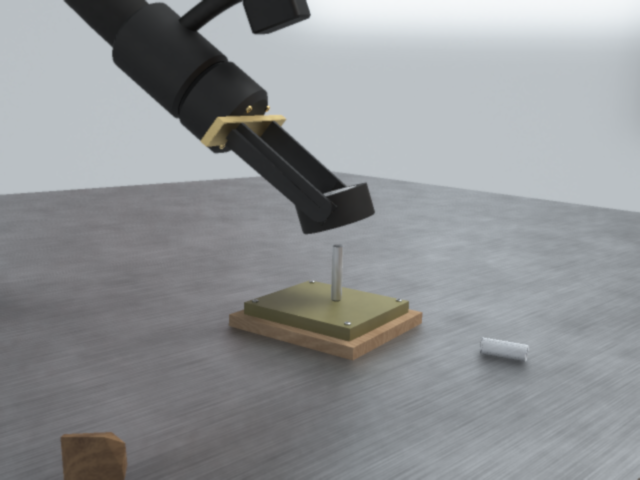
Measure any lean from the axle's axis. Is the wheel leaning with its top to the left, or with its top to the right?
Top to the left
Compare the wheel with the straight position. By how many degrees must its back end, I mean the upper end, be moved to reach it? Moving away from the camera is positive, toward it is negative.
-4°
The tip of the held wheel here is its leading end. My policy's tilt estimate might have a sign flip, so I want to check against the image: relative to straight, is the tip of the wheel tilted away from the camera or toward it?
The tip is tilted toward the camera.
